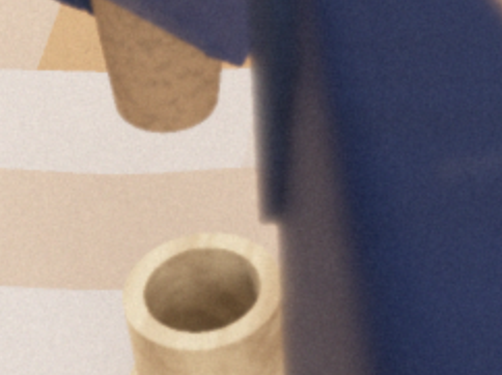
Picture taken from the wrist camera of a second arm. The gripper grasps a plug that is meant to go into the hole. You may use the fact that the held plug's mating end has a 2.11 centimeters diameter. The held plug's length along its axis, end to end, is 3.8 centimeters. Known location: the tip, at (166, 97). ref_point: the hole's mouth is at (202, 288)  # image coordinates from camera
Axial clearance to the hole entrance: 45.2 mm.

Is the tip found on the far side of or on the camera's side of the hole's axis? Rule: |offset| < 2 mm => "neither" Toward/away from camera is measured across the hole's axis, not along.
neither
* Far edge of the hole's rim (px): (195, 248)
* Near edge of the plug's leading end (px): (171, 132)
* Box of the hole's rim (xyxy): [143, 247, 260, 333]
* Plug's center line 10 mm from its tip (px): (163, 51)
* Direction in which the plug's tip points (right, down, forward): [0.01, 0.78, 0.62]
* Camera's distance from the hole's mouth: 28.8 cm
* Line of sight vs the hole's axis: 45 degrees
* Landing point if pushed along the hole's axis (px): (197, 292)
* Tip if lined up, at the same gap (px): (171, 94)
